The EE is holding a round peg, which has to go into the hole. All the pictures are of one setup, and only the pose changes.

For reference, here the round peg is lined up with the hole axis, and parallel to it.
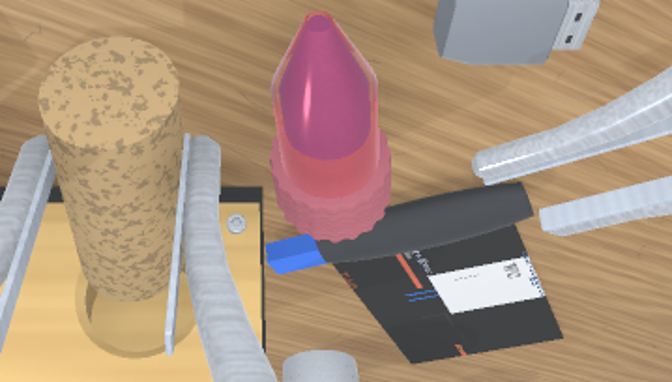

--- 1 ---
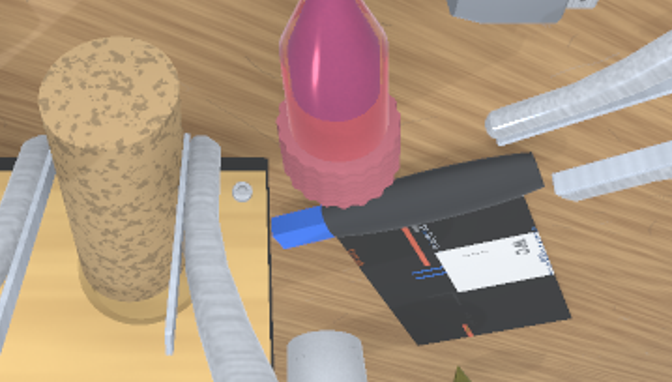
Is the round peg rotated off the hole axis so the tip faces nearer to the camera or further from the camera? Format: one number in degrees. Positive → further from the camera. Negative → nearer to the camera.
0
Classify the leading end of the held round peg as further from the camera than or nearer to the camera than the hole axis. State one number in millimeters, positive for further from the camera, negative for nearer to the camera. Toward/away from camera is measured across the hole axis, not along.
-3
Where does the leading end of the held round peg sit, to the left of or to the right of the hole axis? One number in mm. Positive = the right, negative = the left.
-2
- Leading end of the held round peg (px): (135, 246)
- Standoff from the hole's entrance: 10 mm

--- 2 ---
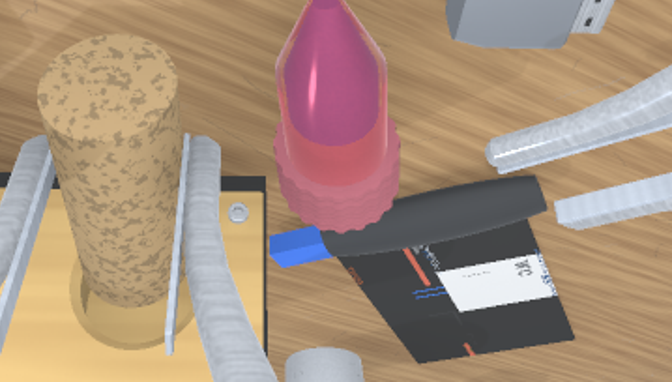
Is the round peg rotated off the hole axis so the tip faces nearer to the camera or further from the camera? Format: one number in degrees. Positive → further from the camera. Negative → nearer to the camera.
-3
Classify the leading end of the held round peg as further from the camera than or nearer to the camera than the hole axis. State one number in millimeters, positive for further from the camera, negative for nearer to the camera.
0
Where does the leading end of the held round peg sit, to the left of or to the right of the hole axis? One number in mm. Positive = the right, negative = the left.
0
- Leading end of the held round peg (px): (137, 252)
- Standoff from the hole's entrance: 11 mm

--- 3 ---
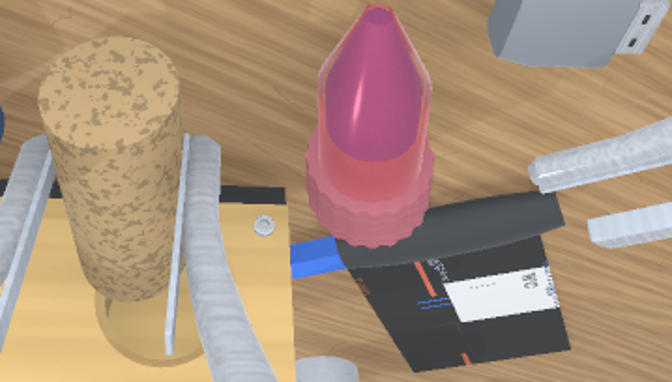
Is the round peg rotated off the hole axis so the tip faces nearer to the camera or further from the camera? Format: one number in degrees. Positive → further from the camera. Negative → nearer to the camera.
-1
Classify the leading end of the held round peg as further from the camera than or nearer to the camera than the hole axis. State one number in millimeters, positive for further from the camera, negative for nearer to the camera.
6
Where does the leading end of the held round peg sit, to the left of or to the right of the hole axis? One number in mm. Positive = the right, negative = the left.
-6
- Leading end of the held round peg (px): (135, 246)
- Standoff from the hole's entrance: 9 mm

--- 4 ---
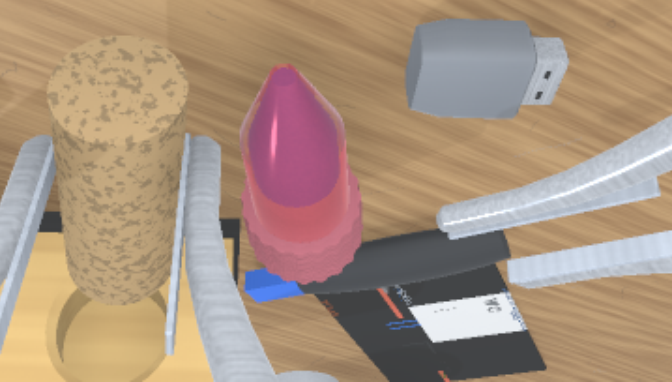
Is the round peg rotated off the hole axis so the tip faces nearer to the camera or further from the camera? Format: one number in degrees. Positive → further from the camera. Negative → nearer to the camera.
-1
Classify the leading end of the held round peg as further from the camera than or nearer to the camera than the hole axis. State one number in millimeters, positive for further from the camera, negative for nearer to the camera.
2
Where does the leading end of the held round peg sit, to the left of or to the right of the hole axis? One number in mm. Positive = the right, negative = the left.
5
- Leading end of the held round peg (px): (122, 250)
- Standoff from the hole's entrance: 27 mm

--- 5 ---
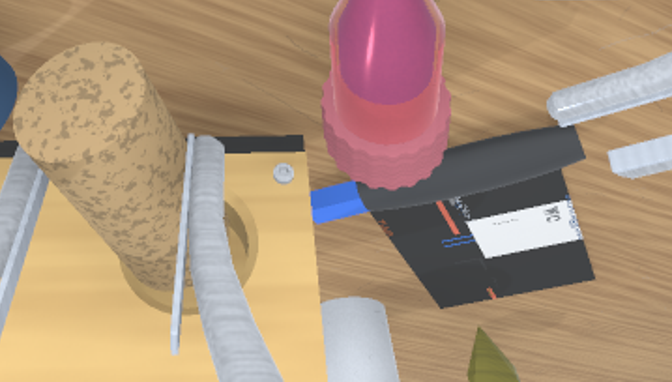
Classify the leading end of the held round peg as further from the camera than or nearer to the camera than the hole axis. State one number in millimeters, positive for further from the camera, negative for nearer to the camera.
0
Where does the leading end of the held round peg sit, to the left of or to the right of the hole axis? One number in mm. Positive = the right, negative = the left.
-2
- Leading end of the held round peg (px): (177, 235)
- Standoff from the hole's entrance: 3 mm

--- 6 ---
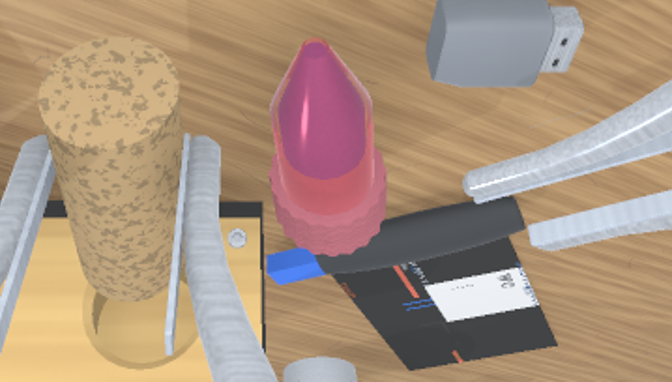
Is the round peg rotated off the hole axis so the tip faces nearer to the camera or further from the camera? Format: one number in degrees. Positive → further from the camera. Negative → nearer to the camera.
0
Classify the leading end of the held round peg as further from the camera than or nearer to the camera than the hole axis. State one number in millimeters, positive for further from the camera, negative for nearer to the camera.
-1
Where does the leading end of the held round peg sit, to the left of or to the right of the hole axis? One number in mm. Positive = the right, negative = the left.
0
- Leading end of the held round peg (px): (135, 246)
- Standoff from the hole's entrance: 27 mm

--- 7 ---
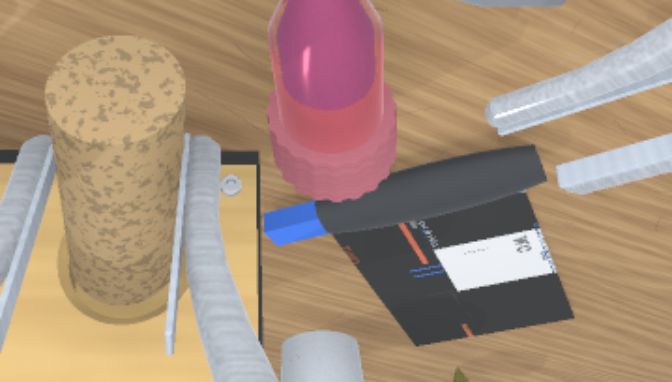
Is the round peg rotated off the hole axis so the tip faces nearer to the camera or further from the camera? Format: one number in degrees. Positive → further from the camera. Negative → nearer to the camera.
-1
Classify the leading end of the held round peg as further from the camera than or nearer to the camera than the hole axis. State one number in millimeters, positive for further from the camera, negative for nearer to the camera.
0
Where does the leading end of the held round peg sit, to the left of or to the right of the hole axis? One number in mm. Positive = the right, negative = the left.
-1
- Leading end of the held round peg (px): (125, 250)
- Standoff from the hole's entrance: 2 mm
